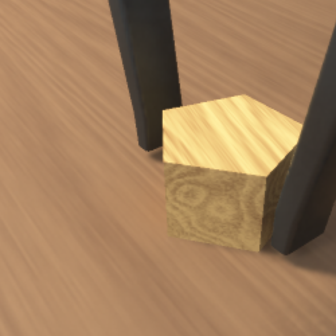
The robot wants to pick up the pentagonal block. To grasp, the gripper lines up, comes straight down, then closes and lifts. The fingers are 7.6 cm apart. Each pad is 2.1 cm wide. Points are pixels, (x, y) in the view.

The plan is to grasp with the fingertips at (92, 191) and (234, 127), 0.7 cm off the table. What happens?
It slips out as the fingers close.
